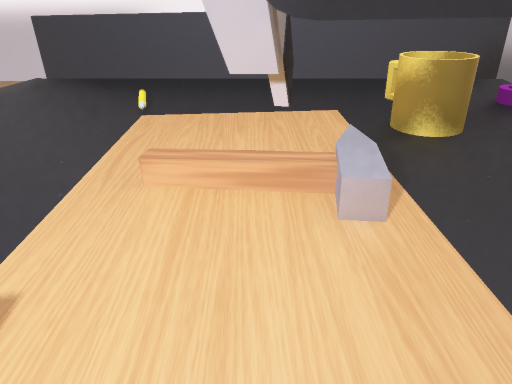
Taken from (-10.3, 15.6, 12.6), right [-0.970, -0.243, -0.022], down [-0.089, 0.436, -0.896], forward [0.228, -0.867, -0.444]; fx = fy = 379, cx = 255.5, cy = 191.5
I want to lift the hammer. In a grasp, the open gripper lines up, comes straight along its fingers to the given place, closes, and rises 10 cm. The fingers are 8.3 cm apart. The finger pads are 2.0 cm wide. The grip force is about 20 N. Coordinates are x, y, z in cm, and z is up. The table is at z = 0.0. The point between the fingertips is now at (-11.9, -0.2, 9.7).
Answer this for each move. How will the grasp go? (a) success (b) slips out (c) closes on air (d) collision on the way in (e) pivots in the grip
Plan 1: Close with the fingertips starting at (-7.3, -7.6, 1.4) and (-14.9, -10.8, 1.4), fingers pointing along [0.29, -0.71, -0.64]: a
